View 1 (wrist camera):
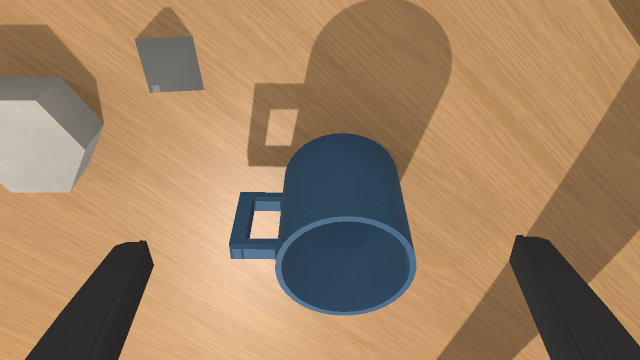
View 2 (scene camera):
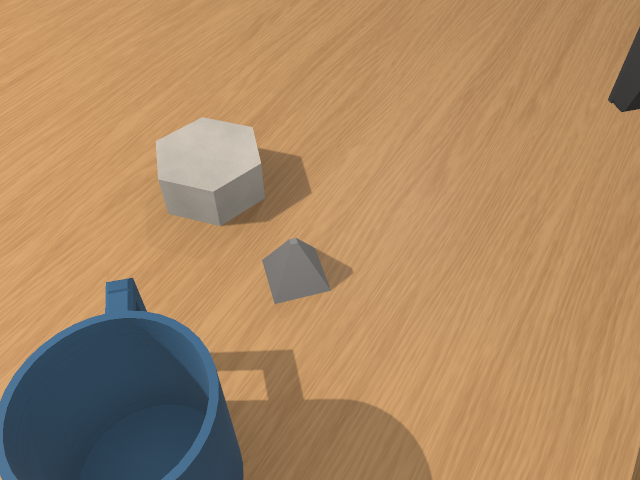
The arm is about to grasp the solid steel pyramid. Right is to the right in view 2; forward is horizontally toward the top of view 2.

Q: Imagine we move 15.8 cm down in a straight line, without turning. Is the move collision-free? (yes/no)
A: yes
